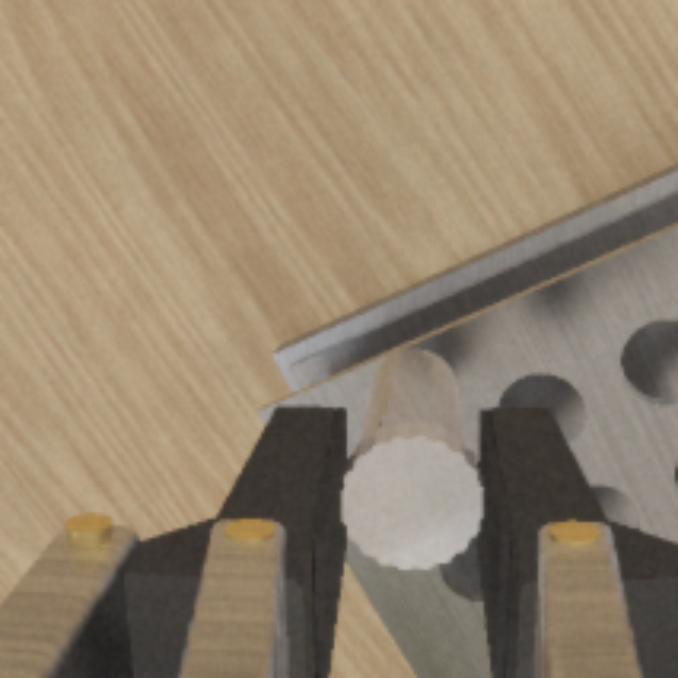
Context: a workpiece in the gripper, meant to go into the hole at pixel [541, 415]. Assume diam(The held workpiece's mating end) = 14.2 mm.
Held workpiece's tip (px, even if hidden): (413, 389)
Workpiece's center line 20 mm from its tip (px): (412, 430)
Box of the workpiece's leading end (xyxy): [373, 351, 452, 427]
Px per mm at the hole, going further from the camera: 5.5
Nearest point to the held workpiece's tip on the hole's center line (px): (538, 439)
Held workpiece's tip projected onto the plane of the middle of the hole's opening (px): (422, 367)
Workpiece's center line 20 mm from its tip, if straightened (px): (390, 443)

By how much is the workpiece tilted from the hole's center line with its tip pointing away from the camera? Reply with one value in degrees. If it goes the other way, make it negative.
8

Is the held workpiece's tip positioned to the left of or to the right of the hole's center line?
Left

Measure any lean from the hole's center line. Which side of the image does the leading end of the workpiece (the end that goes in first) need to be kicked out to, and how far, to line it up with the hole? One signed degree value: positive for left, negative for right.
-8°

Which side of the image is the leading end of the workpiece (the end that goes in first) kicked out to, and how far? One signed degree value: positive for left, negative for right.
8°

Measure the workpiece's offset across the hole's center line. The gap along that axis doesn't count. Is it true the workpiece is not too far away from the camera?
Yes

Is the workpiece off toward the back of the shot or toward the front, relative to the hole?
Toward the front
